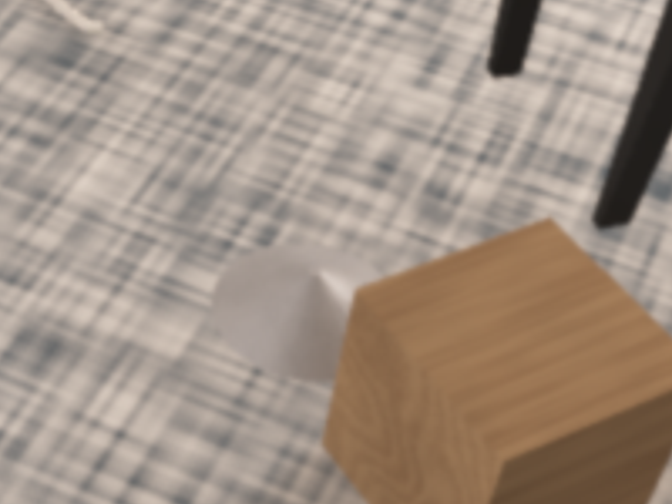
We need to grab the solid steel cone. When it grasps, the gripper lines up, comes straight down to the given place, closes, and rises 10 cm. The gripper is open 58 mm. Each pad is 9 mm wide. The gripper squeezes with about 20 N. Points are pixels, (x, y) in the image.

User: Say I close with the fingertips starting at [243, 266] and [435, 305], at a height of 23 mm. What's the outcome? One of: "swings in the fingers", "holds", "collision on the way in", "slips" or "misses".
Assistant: misses
